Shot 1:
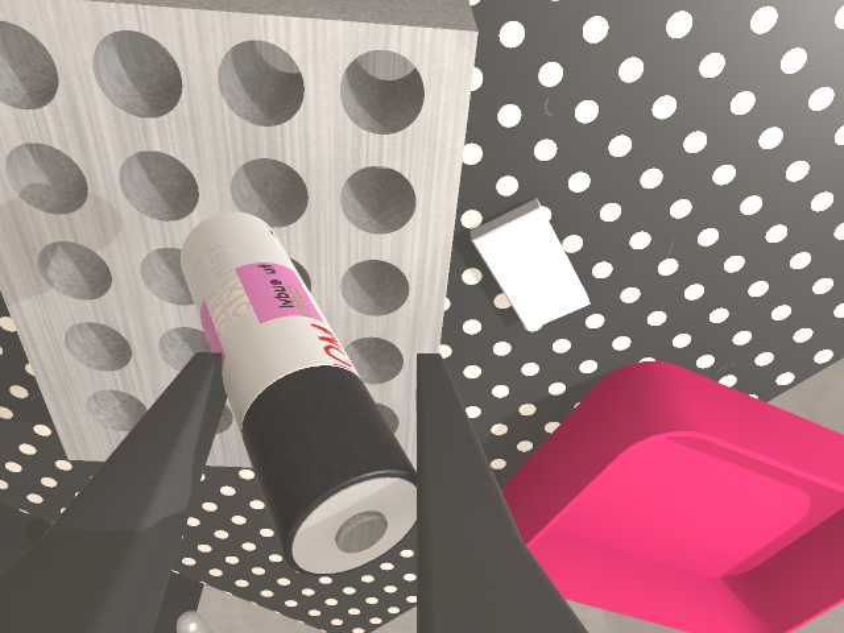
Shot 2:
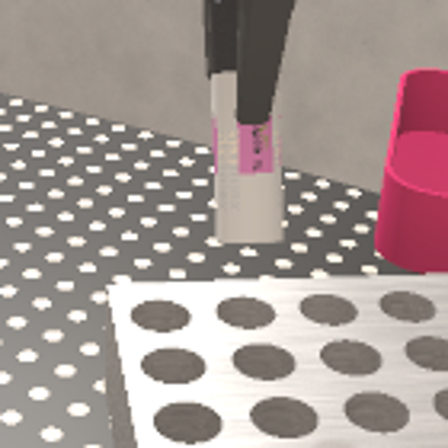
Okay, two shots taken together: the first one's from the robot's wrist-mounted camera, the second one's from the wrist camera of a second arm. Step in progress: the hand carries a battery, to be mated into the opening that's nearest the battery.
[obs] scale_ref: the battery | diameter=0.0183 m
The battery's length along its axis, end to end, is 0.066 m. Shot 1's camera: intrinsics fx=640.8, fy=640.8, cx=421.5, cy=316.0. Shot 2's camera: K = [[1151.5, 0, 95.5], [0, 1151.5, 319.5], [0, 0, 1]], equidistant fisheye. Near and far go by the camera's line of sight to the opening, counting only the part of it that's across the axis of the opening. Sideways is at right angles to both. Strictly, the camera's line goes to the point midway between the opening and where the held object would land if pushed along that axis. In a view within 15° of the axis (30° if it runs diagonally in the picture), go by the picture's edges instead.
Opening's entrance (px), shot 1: (269, 194)
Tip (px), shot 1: (230, 254)
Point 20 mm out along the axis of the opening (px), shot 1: (253, 236)
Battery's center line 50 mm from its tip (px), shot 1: (317, 439)
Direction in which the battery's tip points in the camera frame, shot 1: [-0.44, -0.57, 0.69]
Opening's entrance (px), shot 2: (264, 361)
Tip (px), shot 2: (250, 242)
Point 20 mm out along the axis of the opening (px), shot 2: (270, 302)
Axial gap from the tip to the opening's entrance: 39.4 mm
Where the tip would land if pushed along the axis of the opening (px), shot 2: (238, 362)
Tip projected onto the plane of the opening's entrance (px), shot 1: (268, 165)
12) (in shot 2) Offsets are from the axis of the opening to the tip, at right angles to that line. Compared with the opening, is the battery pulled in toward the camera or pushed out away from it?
Pulled in
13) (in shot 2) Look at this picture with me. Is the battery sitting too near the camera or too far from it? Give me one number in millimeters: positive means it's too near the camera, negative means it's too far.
+1.8 mm
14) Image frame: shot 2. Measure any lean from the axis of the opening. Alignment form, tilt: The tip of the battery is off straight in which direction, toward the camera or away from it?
The tip is off straight by 25° toward the camera.
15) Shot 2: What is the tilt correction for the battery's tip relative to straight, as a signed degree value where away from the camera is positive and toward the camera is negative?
+25°
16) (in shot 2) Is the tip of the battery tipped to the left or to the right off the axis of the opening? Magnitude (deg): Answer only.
Right, 7°
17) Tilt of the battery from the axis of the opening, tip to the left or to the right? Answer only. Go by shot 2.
Right
